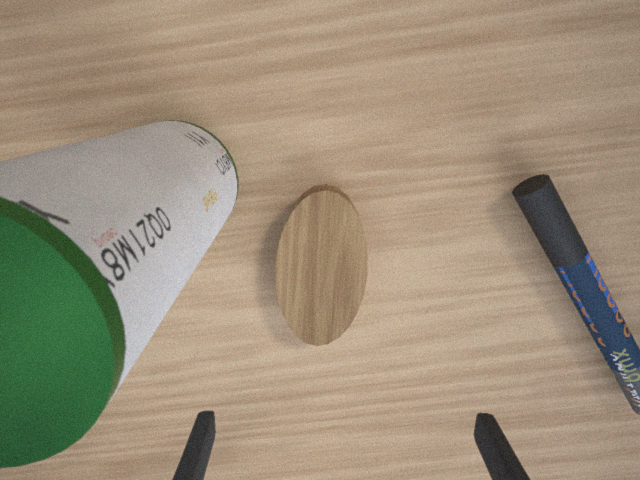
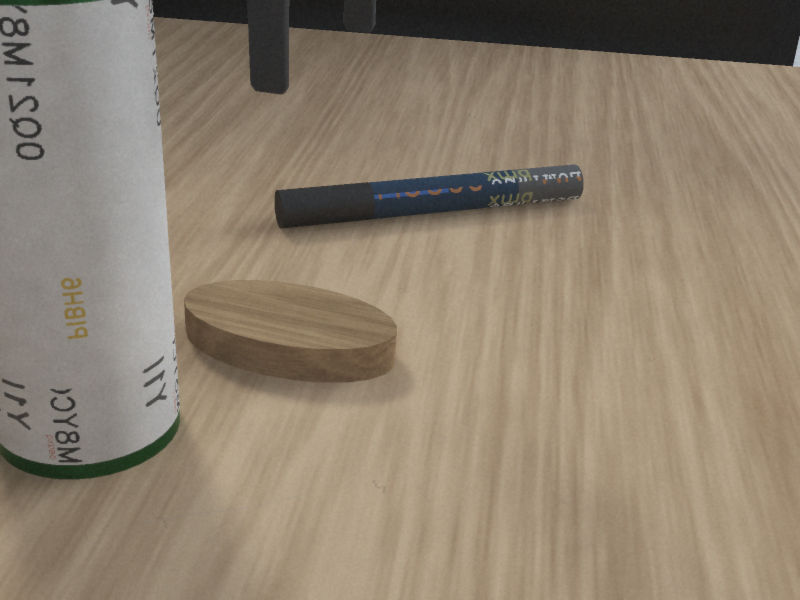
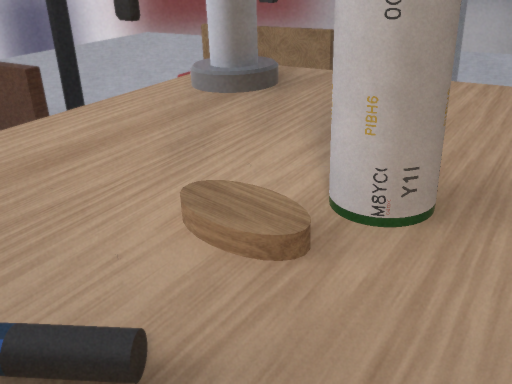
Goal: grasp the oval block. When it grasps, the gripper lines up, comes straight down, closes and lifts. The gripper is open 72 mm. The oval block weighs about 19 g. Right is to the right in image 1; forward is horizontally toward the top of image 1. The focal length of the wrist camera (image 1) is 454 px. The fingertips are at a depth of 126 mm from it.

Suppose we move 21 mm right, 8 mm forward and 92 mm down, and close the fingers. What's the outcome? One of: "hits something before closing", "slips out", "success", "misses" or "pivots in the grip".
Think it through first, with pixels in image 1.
Open fingertips: [299, 267] and [454, 269]
Their height above the table: 6 mm
Way in: a finger hits the oval block at [299, 265].
Answer: hits something before closing
